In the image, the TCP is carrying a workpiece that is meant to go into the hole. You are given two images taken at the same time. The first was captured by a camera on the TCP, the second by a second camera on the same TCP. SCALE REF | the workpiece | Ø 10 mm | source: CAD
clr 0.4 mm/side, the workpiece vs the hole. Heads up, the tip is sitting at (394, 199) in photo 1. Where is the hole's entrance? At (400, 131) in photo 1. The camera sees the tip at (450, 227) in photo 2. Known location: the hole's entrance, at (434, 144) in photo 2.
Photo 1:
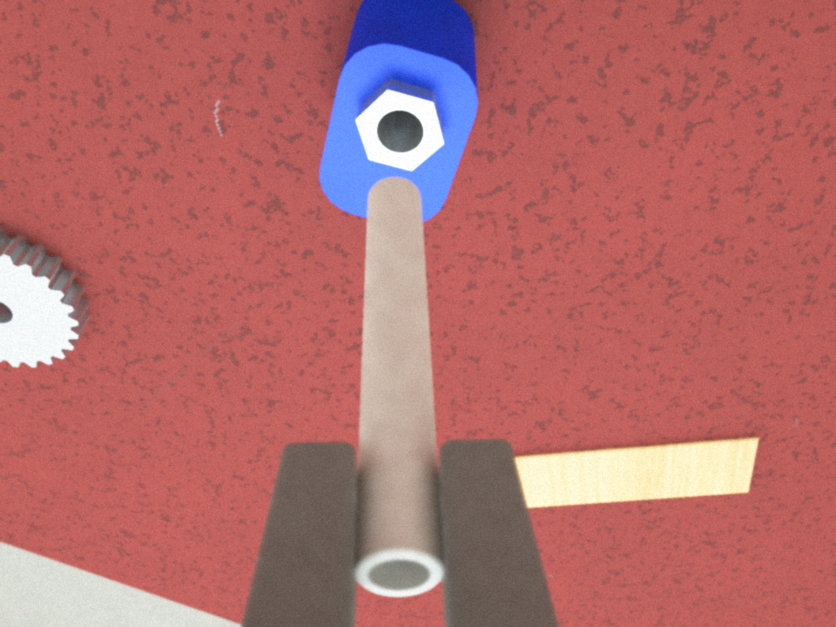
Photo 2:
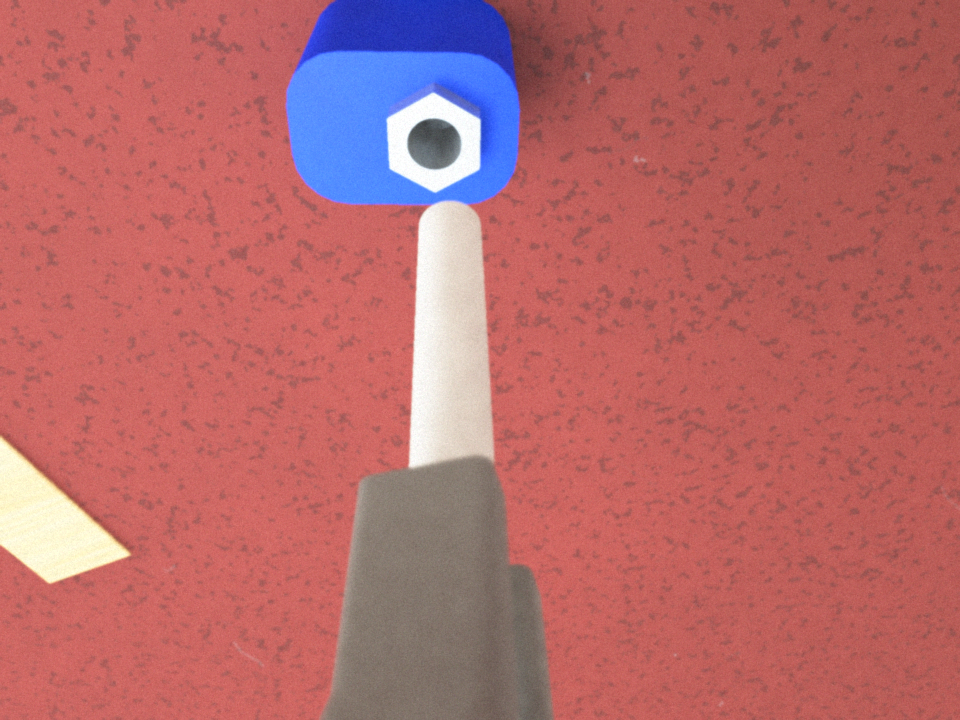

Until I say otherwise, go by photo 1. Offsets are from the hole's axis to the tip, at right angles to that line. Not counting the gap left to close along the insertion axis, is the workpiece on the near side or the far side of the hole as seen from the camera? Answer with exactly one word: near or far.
near

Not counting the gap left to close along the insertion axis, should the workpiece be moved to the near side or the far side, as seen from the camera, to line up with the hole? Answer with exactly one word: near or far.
far

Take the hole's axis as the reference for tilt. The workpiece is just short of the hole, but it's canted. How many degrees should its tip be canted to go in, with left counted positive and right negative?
-3.8°

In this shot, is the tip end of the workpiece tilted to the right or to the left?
It's tilted to the left.
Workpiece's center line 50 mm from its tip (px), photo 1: (397, 402)
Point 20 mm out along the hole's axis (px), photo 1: (394, 179)
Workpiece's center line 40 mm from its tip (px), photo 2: (451, 401)
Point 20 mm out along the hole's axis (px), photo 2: (431, 192)
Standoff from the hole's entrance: 32.4 mm
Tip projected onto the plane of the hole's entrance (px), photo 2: (452, 143)
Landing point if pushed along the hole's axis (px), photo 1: (403, 117)

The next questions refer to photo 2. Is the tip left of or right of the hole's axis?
Right

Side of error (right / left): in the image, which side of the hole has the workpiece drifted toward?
Right

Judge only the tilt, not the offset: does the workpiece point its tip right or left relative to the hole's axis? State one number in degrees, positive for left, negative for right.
1.2
